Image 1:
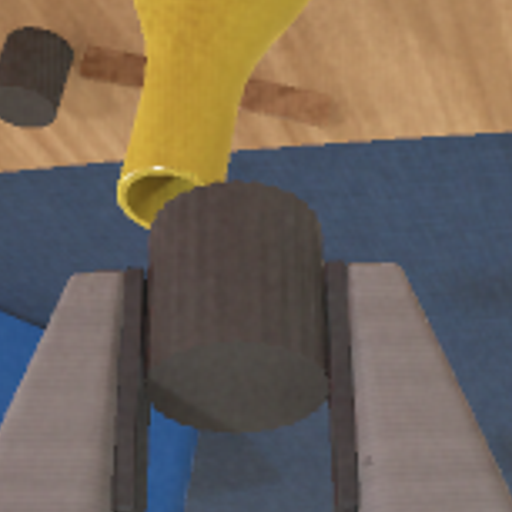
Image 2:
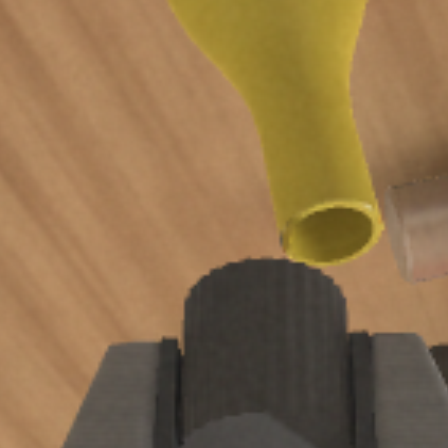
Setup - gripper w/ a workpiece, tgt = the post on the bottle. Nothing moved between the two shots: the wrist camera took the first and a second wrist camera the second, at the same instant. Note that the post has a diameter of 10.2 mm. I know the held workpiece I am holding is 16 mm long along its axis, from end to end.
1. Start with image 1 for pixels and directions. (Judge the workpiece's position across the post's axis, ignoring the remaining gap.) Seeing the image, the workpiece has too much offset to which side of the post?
The right
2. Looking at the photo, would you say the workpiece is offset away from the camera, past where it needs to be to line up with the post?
No
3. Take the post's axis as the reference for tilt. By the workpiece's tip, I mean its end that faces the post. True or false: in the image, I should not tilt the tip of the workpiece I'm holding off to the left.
True
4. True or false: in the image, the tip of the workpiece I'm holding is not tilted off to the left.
False
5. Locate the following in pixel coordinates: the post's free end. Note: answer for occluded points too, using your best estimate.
x=168, y=202
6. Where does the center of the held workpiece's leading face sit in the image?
x=235, y=235
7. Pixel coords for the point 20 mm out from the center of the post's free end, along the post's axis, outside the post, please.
x=130, y=375
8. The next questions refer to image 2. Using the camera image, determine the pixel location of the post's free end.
x=331, y=235
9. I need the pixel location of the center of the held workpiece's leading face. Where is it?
x=265, y=309
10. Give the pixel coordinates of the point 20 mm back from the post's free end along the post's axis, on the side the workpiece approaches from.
x=371, y=412
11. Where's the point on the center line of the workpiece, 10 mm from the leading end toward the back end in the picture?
x=266, y=397
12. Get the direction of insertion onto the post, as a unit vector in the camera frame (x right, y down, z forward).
[-0.11, -0.85, 0.51]
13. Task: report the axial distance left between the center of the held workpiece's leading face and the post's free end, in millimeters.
5.7 mm
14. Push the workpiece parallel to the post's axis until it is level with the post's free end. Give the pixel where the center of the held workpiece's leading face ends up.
x=257, y=263
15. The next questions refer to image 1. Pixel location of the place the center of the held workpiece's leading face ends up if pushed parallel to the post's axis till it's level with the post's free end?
x=243, y=188
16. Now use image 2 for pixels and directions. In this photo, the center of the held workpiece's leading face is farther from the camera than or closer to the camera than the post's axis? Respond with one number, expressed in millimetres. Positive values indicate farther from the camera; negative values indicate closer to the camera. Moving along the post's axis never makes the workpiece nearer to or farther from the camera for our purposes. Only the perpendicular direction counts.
2.0
